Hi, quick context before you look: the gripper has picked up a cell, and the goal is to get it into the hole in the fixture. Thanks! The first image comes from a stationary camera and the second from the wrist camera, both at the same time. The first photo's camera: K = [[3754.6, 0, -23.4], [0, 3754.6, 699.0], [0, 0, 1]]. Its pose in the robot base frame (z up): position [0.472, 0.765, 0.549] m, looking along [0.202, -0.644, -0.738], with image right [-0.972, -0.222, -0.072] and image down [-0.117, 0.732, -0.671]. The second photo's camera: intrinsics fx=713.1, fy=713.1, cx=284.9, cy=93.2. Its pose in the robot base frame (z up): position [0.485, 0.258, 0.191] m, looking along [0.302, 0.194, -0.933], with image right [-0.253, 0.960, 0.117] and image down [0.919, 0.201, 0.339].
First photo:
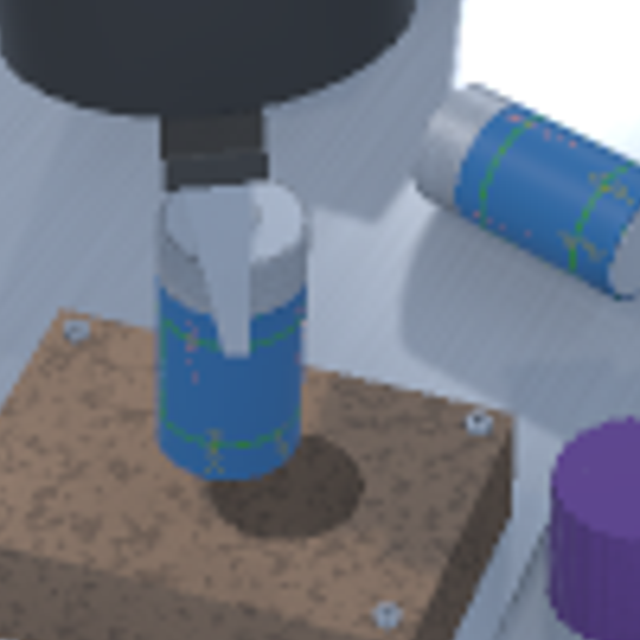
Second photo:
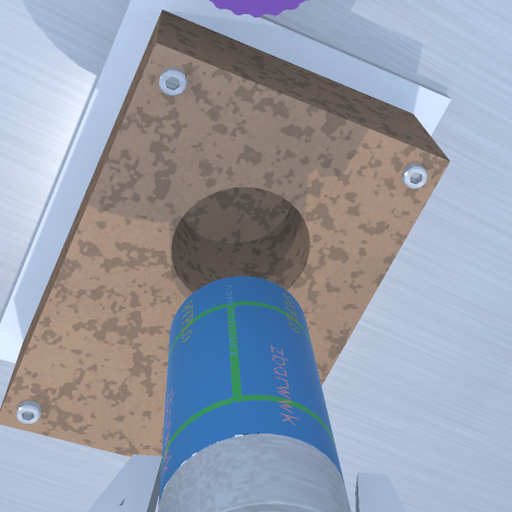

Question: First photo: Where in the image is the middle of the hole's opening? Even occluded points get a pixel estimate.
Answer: (286, 486)

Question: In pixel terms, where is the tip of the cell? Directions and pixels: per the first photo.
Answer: (227, 432)

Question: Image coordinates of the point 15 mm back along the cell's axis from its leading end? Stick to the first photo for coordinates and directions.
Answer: (229, 370)

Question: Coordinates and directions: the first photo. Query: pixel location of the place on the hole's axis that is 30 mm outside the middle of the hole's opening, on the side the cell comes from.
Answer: (284, 365)

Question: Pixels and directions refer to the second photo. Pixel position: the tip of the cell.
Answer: (238, 335)

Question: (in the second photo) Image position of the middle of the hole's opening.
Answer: (241, 249)

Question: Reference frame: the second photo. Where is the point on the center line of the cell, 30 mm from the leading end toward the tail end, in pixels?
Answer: (249, 459)

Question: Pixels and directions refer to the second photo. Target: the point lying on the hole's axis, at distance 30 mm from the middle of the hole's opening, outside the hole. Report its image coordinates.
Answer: (252, 349)

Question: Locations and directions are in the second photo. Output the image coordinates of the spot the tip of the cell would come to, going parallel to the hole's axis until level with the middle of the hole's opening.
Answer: (235, 293)

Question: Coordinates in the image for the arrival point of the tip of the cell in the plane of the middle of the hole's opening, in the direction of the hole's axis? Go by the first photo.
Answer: (229, 484)

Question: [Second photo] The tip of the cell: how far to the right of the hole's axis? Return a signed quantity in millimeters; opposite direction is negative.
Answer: -2

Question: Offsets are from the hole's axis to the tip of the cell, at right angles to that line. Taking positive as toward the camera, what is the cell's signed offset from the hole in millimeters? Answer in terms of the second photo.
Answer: -10 mm

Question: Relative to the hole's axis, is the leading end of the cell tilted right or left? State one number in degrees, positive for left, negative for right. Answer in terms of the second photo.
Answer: 0

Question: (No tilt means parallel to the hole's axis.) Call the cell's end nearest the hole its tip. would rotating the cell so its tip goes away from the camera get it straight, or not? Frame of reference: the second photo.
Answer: no

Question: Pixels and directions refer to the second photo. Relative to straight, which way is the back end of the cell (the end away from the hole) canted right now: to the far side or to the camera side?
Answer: Camera side
